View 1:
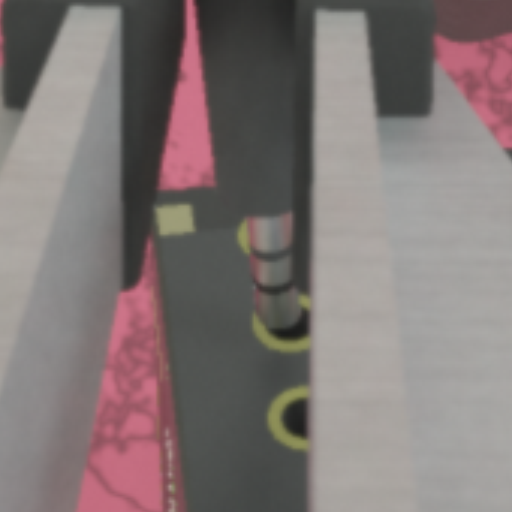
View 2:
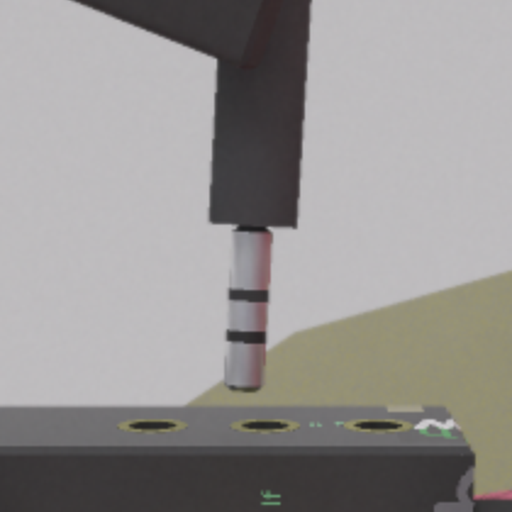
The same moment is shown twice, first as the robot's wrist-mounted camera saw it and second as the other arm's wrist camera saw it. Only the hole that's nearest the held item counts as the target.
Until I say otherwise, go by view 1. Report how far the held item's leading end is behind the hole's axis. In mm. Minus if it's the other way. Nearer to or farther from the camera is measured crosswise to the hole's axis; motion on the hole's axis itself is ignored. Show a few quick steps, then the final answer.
View 1: tip at (279, 317), hole at (290, 322)
View 2: tip at (243, 390), hole at (265, 425)
Let g be the gap along the axis, d the offset away from view 1's camera, and s the offset to the right in view 1
s ≈ -0.9 mm
In view 1 it looks 0.4 mm out along the axis: 0.67 g + 0.75 d = 0.4
In view 2 it looks 3.0 mm out along the axis: 0.98 g - 0.03 d - 0.19 s = 3.0
Solving: g = 2.8 mm, d = -2.0 mm
=> -2.0
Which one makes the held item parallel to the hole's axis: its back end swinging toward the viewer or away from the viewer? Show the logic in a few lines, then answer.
If it were straight, the held item would be seen about 42° from end-on
It's seen about 45° from end-on
Its back end leans 45 - 42 = 3° away from the viewer, so its tip points toward the viewer
=> toward
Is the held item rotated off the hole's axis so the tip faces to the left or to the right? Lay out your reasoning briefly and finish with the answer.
Tip at (279, 317)
30 mm back along its center line: (248, 13)
If it were straight, that would be at (282, 25)
The difference has a component of 33.8 px to the left
At about 14.26 px/mm, that's 33.8 / 14.26 = 2.4 mm
Its back end leans asin(2.4 / 30) = 5° that way, so its tip points to the right
=> right
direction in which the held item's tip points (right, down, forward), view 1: [0.06, 0.82, 0.57]
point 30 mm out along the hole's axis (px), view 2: (265, 64)
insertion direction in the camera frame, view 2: [0.00, 0.97, 0.25]
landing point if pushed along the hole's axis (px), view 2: (243, 423)
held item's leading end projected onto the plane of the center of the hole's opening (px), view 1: (278, 342)
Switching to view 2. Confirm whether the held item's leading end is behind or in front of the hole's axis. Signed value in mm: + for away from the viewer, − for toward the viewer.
+1.2
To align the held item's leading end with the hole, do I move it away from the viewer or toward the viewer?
toward
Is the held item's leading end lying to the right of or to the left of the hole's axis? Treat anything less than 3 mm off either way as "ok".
ok
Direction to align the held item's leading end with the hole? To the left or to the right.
right
